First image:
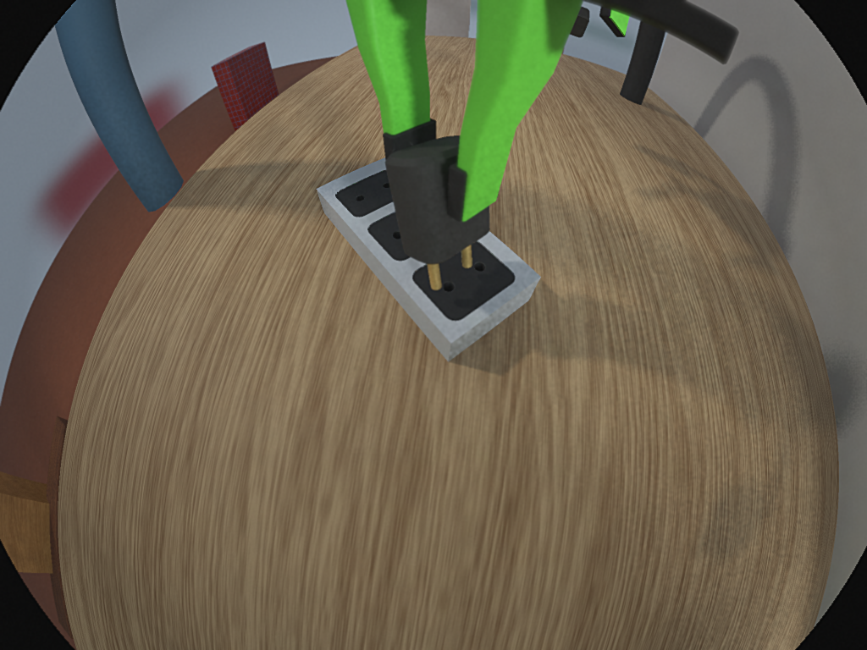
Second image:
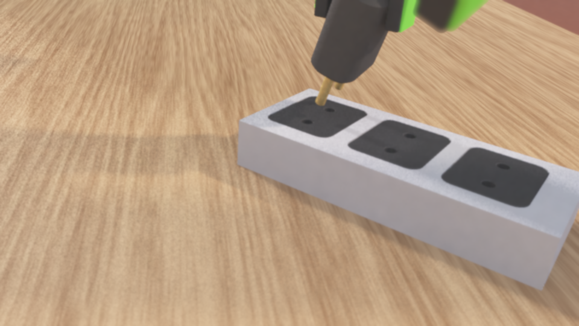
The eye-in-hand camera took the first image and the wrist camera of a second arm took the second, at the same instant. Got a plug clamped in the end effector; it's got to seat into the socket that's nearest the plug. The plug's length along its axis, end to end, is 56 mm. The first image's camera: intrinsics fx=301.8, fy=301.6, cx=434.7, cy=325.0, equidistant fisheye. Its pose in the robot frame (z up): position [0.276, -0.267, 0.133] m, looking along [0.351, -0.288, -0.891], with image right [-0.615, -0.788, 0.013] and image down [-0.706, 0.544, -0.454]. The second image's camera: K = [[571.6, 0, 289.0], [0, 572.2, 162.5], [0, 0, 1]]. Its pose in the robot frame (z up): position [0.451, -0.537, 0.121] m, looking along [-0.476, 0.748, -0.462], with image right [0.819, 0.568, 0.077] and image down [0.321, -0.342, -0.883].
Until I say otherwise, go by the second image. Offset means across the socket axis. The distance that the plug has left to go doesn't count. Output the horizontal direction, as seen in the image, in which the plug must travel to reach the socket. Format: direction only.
left
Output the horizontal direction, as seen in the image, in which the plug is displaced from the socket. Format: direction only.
right
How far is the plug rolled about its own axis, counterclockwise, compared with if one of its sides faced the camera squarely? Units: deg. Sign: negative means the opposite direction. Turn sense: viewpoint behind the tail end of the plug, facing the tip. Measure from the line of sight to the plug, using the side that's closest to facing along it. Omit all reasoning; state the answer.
-15.3
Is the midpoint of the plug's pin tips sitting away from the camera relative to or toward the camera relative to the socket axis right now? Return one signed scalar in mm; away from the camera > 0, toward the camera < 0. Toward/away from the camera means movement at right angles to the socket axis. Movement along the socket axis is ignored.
+7
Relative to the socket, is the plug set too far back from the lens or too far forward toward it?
Too far back from the lens, 7 mm.
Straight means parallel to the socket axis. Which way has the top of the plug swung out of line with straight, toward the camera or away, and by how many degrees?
Toward the camera, 12.3°
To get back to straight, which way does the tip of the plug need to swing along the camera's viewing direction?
Toward the camera
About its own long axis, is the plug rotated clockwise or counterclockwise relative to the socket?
counterclockwise
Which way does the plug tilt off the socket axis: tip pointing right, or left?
left
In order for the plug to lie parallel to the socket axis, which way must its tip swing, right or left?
right
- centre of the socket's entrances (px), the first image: [464, 276]
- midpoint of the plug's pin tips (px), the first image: [452, 276]
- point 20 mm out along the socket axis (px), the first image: [469, 247]
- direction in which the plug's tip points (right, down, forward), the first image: [0.12, 0.68, 0.72]
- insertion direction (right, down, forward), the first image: [-0.01, 0.45, 0.89]
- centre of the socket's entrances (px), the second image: [318, 115]
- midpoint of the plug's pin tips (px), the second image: [329, 95]
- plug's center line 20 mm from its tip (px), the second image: [344, 58]
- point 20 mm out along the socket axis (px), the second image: [323, 72]
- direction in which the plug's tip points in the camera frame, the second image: [-0.29, 0.72, 0.63]
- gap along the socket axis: 7 mm
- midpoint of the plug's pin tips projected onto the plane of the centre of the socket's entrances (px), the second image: [327, 109]
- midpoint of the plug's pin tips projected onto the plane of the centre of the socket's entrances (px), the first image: [451, 285]
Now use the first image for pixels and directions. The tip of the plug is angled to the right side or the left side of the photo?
It is angled to the right side.
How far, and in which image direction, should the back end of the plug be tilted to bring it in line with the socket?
10.1° to the right
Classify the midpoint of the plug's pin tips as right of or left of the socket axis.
left
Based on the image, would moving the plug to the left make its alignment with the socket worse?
Yes
